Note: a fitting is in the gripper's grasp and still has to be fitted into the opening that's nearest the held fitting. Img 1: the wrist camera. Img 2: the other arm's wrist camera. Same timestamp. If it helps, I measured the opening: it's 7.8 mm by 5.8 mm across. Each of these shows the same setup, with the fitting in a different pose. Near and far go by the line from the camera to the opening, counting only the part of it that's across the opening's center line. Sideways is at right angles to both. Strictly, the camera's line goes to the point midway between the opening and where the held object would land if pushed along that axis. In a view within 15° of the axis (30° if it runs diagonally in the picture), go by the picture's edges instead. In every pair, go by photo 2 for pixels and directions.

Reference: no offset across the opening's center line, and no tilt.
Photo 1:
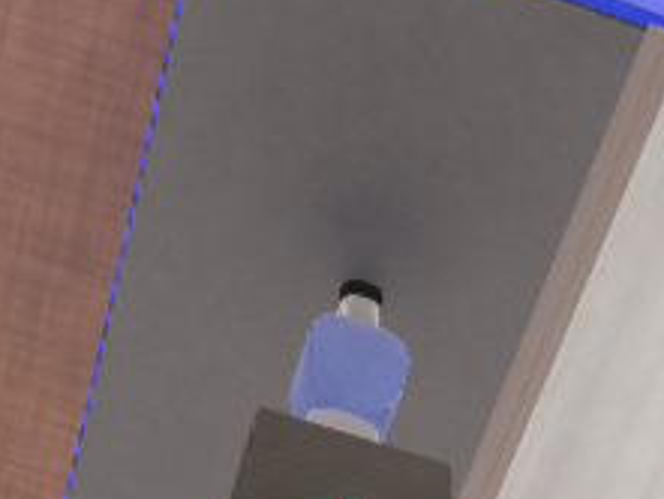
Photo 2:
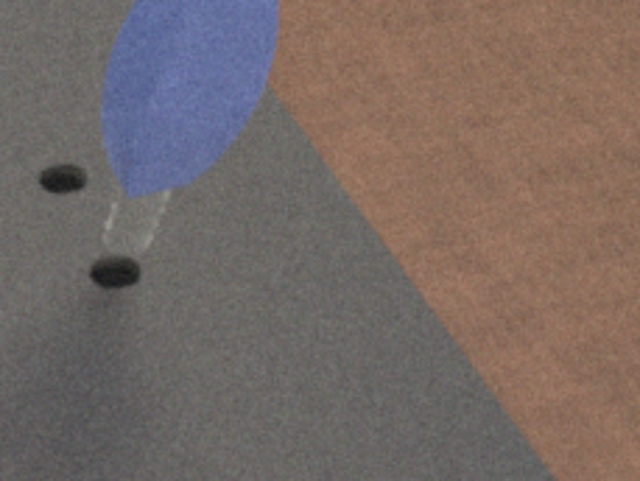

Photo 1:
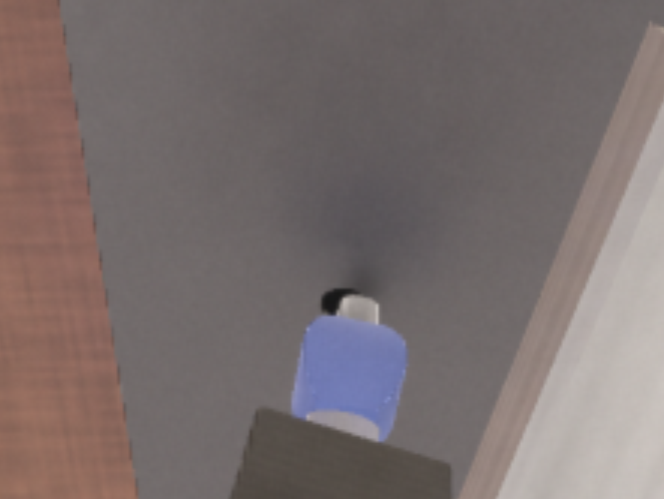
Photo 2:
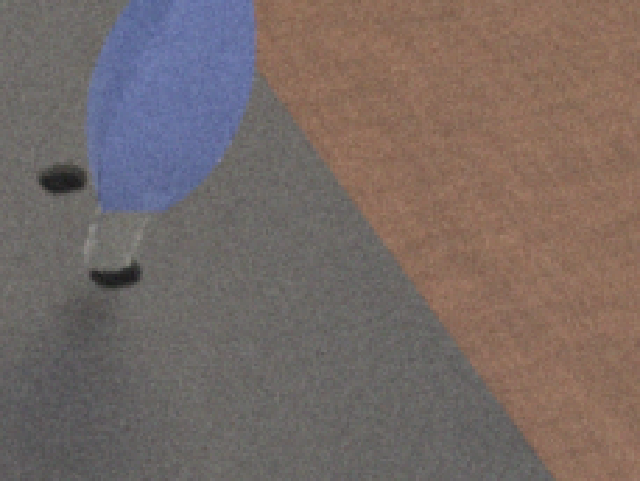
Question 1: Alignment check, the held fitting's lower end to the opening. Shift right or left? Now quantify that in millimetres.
right, 1.8 mm
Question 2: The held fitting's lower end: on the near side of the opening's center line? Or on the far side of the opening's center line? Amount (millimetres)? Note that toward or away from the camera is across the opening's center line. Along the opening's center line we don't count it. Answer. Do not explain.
near side, 2.9 mm
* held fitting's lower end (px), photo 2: (106, 257)

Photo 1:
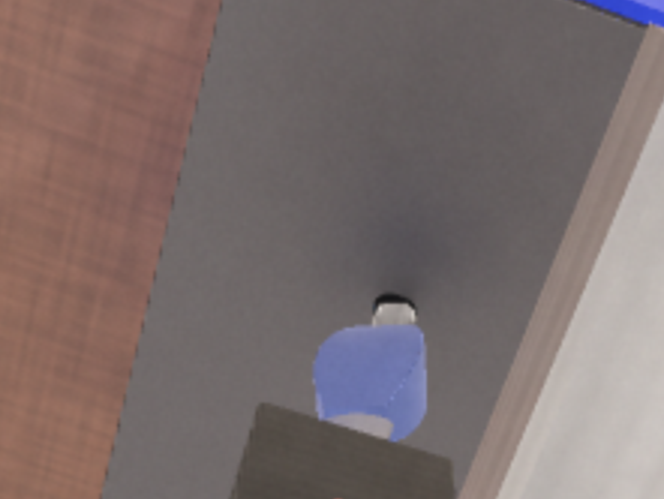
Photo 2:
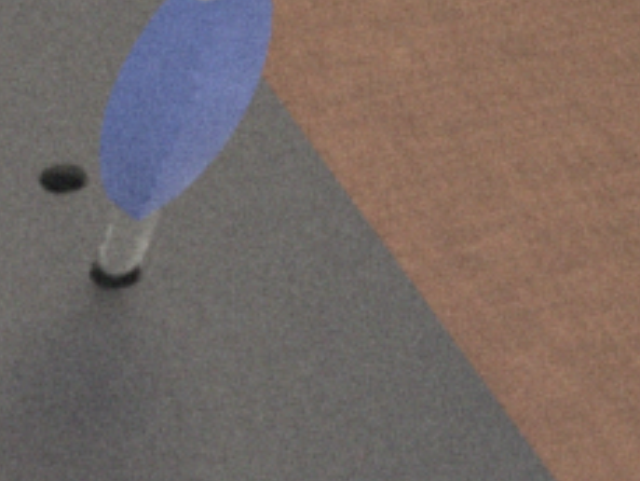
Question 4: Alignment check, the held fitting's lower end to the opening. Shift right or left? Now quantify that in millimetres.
right, 0.1 mm
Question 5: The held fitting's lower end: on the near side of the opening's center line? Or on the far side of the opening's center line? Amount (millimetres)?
near side, 0.4 mm
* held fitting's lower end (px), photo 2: (119, 259)

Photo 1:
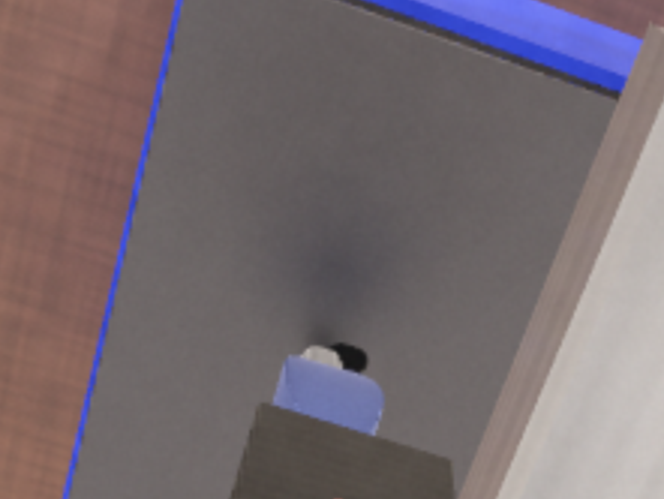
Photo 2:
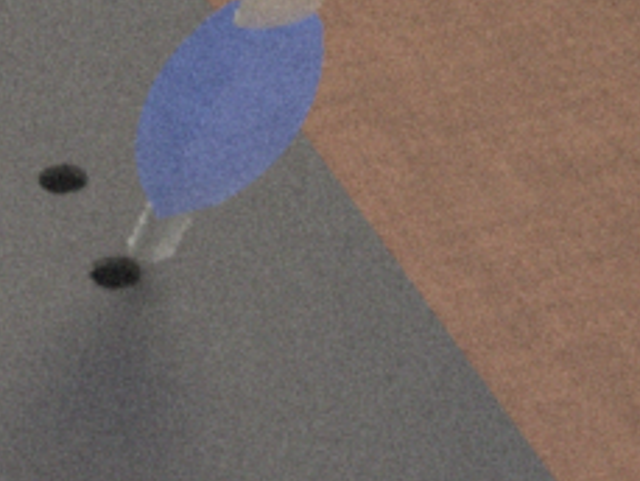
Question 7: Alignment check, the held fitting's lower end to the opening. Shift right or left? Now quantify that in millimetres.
left, 3.4 mm
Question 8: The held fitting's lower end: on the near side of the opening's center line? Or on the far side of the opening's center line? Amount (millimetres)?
far side, 2.9 mm
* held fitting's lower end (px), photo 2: (150, 247)

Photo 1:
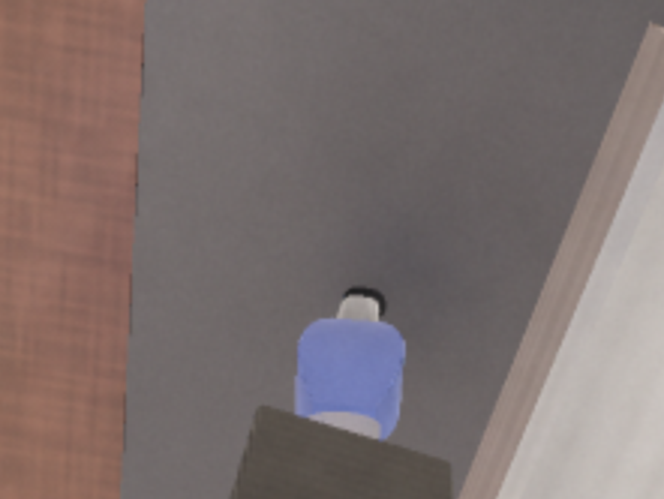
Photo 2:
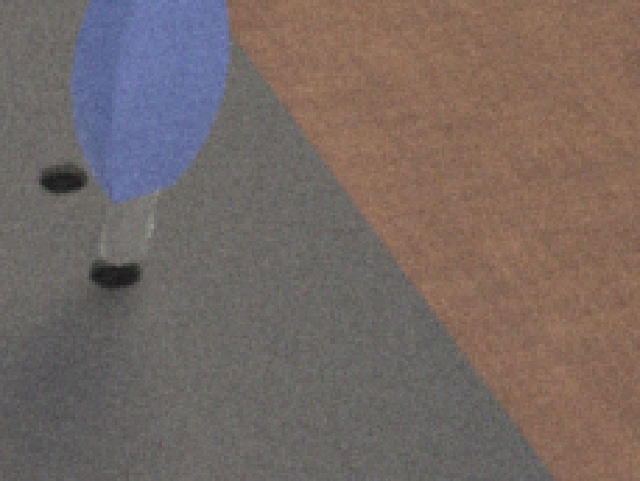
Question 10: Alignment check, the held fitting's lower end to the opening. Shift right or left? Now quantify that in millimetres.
left, 0.2 mm
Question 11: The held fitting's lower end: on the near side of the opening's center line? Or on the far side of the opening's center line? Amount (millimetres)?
far side, 0.2 mm
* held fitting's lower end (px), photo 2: (124, 251)

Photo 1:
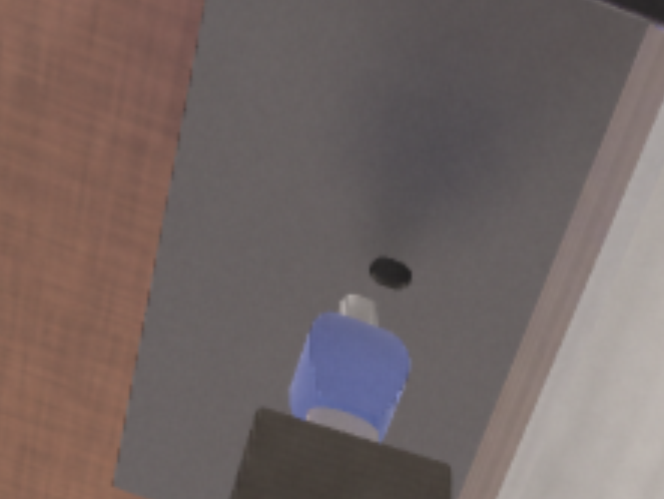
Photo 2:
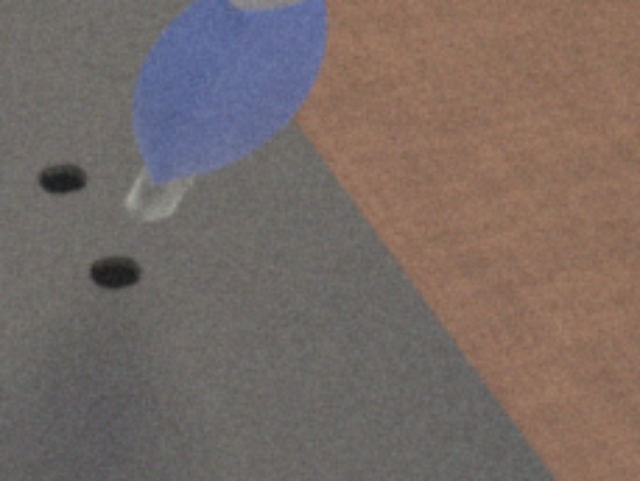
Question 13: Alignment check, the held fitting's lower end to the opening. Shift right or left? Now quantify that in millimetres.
left, 1.3 mm
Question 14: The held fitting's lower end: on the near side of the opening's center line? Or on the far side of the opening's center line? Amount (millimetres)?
far side, 3.1 mm
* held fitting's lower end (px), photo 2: (149, 205)
